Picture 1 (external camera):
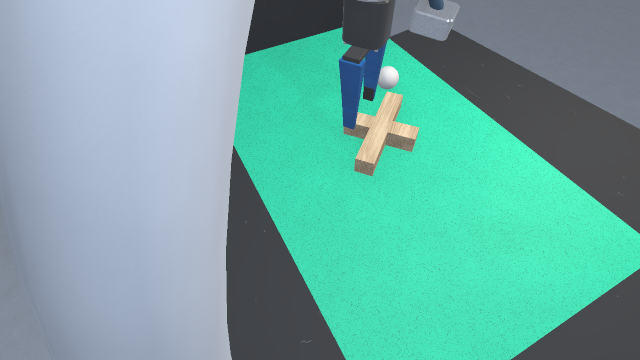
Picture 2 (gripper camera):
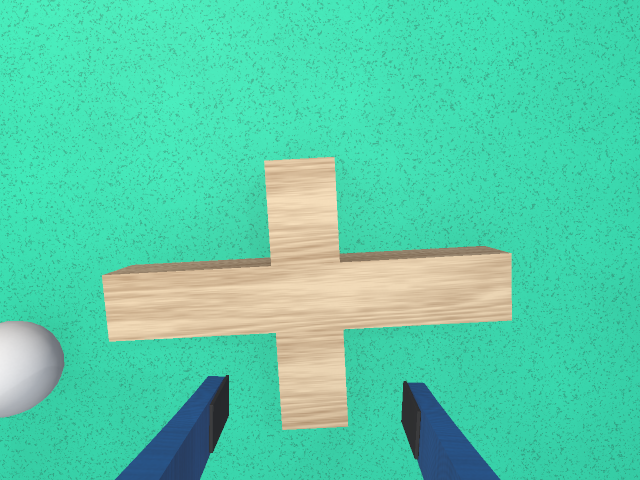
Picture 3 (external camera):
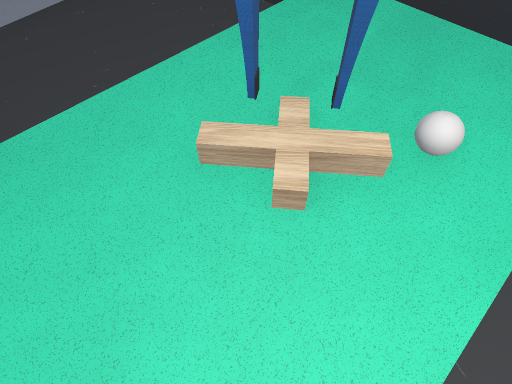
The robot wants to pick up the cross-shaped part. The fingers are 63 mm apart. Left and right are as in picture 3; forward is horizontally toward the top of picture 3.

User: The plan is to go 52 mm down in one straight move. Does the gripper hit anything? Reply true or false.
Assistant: true
